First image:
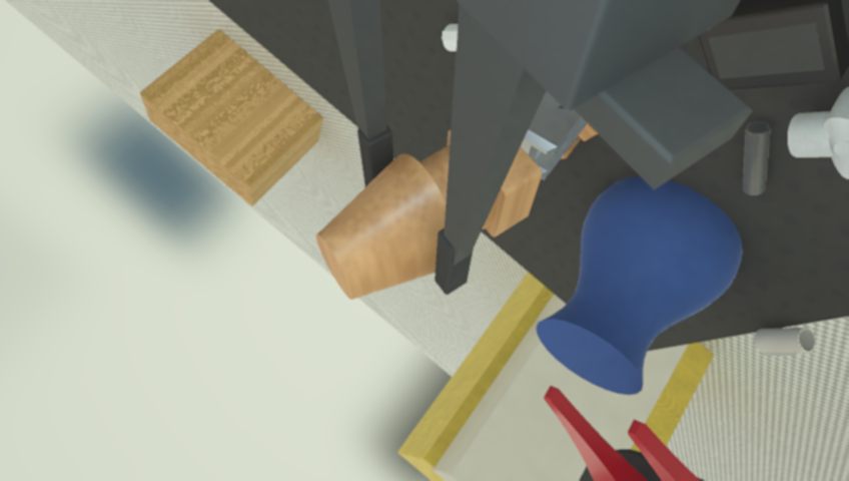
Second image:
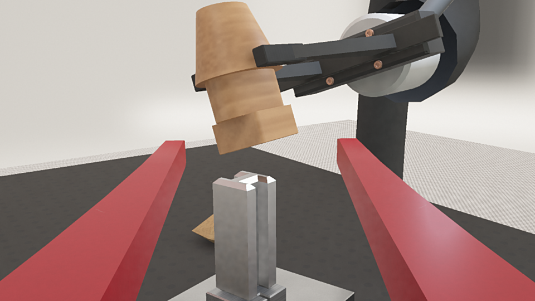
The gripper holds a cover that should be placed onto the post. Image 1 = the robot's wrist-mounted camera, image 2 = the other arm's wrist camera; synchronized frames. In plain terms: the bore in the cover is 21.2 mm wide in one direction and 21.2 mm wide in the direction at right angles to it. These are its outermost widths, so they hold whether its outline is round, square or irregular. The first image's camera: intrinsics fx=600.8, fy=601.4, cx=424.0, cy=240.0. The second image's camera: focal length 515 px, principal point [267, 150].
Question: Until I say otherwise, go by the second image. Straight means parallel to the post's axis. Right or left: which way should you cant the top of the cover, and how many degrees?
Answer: Right, 14.7 degrees

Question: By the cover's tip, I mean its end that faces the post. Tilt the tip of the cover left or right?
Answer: Left

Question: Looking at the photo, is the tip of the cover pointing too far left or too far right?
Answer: It's pointing too far right.

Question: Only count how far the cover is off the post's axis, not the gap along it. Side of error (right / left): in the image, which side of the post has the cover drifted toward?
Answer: Right

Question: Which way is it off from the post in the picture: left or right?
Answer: Right

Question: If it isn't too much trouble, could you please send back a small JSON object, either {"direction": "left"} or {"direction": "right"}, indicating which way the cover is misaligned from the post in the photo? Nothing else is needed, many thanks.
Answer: {"direction": "right"}

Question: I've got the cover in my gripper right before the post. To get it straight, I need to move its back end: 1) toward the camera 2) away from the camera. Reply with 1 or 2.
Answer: 1

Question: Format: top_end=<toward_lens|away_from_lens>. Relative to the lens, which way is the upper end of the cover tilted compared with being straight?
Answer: top_end=away_from_lens

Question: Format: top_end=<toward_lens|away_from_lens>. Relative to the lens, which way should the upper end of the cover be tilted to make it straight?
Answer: top_end=toward_lens

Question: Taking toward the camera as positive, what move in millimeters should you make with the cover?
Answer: 6.9 mm

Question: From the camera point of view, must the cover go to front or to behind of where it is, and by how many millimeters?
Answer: To front, 6.9 mm
